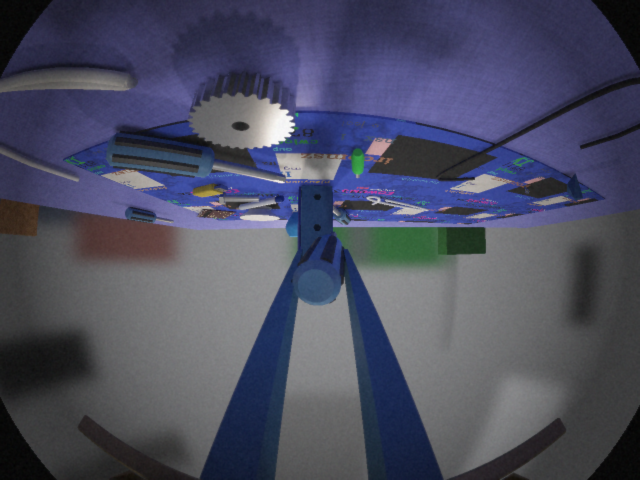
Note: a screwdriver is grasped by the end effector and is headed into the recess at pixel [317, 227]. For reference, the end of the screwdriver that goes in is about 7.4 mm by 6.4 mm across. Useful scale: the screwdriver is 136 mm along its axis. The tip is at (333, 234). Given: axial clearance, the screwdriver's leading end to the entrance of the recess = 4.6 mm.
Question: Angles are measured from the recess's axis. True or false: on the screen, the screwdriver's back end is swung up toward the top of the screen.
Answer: False
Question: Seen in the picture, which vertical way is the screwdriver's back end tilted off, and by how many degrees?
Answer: Down, 13°
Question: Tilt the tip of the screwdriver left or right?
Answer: Left
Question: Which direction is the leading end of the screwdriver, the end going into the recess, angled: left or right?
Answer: right
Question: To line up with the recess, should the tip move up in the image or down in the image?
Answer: Up
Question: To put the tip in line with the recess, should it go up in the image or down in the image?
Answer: Up
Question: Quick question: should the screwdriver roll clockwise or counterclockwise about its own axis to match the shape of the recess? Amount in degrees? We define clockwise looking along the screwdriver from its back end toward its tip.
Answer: Hard to tell from this view: somewhere between 7° clockwise and 26° counterclockwise. I'd look again from closer, or from another side.
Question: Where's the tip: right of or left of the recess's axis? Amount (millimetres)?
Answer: Right, 15.5 mm
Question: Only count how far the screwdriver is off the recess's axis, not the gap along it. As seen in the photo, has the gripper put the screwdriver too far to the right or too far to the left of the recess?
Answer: It has put it too far to the right.
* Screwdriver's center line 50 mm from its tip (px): (329, 244)
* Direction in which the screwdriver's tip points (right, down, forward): [0.10, -0.17, 0.98]
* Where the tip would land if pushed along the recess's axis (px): (332, 234)
